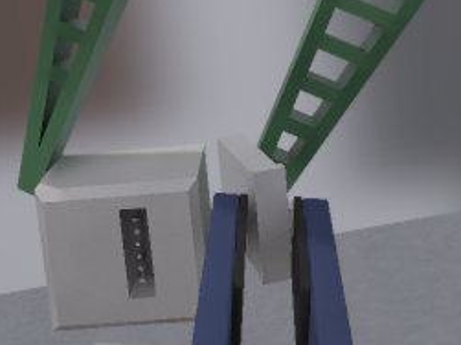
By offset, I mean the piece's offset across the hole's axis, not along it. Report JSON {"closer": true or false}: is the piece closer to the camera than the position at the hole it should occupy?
{"closer": true}
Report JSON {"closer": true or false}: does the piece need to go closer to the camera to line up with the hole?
{"closer": false}
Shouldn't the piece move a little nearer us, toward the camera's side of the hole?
No
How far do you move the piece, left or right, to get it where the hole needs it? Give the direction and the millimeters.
14.9 mm left
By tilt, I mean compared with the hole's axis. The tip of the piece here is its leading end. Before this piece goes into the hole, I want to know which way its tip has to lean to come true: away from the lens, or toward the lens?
Toward the lens
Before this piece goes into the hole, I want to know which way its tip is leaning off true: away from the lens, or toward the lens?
Away from the lens
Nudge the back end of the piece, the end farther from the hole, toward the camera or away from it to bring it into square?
Away from it
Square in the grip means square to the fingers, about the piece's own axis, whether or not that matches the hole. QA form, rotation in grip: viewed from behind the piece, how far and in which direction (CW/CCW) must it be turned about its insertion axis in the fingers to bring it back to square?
8° CW
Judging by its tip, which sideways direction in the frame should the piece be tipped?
Right
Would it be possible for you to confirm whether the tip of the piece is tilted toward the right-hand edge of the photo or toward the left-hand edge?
It is tilted toward the left-hand edge.
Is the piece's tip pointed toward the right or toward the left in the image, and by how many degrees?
Toward the left, 17°
